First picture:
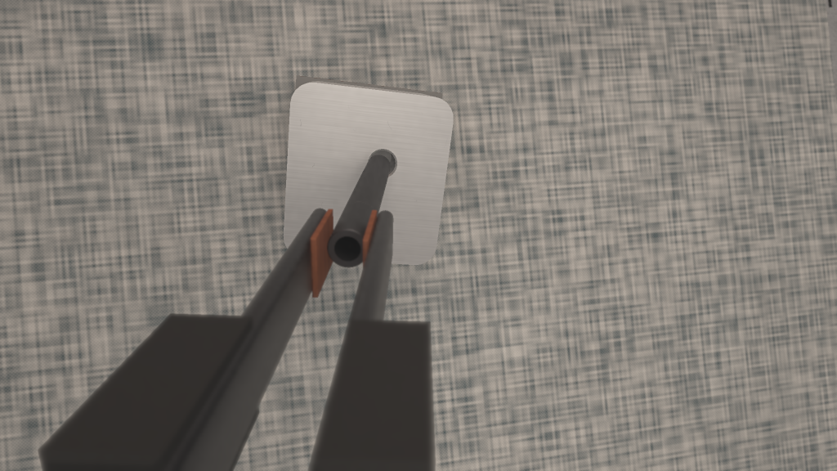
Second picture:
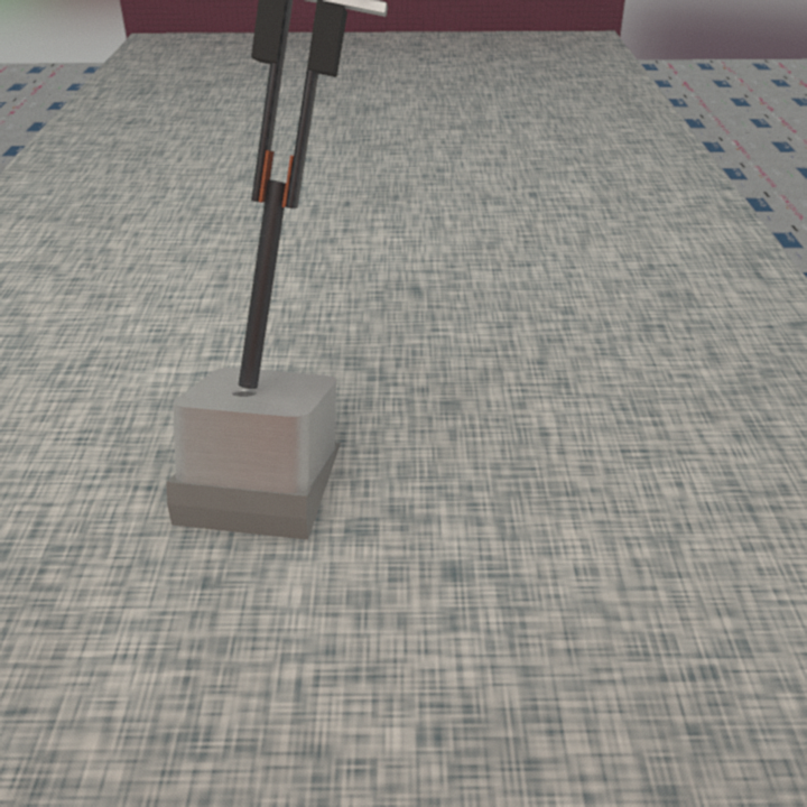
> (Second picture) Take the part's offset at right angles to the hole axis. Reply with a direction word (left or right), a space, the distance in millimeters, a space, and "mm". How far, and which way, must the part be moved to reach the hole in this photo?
left 2.7 mm
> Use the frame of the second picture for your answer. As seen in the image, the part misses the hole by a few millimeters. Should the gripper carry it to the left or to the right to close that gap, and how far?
To the left, 2.7 mm
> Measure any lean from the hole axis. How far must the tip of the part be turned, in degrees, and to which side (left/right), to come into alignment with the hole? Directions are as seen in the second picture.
8 degrees, right
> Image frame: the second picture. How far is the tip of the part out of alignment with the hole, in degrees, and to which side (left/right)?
8 degrees, left
